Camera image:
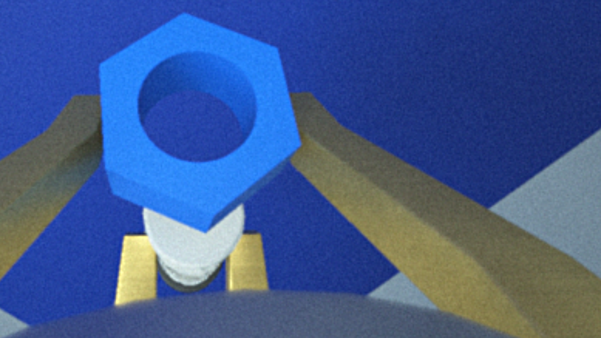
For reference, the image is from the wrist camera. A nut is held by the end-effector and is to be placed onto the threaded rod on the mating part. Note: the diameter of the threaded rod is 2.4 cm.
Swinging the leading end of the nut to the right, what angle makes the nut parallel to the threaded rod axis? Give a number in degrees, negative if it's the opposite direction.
2

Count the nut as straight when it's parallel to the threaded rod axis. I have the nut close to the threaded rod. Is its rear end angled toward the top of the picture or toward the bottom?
Top

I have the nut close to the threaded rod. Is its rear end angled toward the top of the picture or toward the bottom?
Top

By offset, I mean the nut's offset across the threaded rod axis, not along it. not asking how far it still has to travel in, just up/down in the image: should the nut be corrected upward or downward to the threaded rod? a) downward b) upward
a

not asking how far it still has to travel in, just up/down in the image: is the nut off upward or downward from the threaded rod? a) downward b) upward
b

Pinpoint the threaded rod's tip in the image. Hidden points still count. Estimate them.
(194,213)

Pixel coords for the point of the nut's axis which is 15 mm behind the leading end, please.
(195,113)

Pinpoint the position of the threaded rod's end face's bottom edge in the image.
(194,264)

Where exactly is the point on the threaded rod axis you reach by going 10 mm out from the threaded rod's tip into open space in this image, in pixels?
(195,205)

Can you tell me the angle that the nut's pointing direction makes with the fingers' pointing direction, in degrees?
47

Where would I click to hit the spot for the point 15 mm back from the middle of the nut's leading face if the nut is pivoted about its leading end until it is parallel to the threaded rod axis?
(193,116)

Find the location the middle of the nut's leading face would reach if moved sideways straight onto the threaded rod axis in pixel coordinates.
(195,210)

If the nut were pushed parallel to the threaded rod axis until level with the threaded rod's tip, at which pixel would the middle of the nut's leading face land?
(191,141)
